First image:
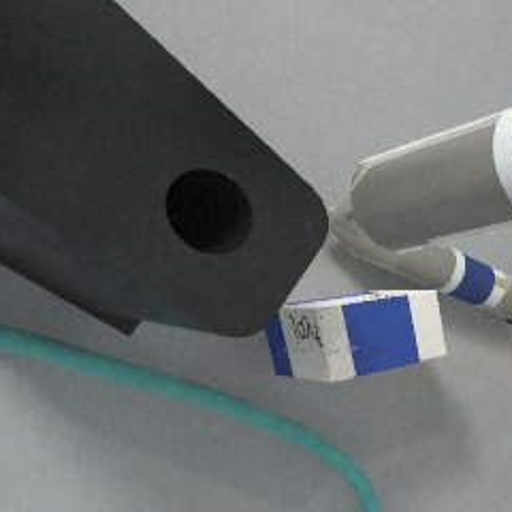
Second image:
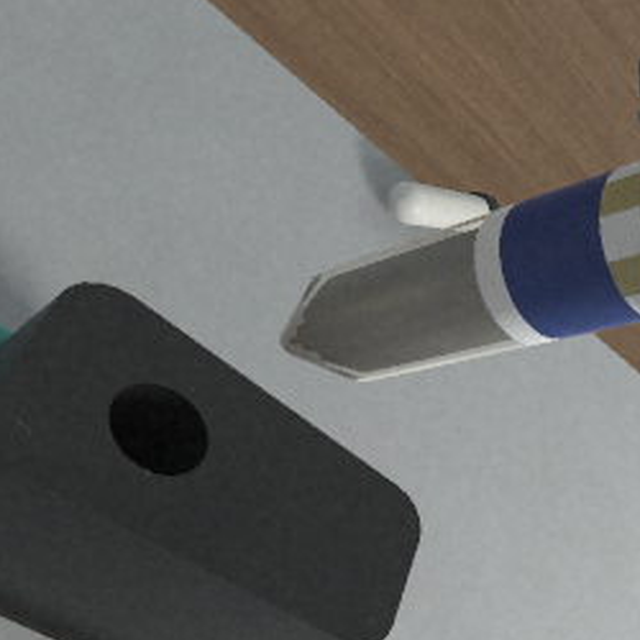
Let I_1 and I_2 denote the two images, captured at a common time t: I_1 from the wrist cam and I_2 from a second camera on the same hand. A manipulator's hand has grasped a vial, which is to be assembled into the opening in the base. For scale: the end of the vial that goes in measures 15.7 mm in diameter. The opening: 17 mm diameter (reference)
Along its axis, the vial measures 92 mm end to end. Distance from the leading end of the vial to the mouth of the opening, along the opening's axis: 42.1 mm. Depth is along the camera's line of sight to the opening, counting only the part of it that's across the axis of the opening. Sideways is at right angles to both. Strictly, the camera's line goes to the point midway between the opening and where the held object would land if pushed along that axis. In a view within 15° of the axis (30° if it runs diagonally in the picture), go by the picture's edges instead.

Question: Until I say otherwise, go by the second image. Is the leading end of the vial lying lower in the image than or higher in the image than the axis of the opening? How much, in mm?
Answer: higher, 1.4 mm
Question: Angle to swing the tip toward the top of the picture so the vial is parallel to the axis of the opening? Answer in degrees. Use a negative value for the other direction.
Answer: -9
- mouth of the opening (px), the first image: (211, 212)
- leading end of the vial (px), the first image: (341, 219)
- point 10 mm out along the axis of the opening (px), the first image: (236, 212)
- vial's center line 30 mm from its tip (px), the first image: (458, 186)
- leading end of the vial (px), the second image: (291, 342)
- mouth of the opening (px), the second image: (160, 429)
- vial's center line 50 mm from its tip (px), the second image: (549, 270)
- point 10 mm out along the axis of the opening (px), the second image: (190, 412)
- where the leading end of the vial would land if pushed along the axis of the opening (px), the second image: (150, 425)
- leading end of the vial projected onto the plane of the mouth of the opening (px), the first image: (219, 216)
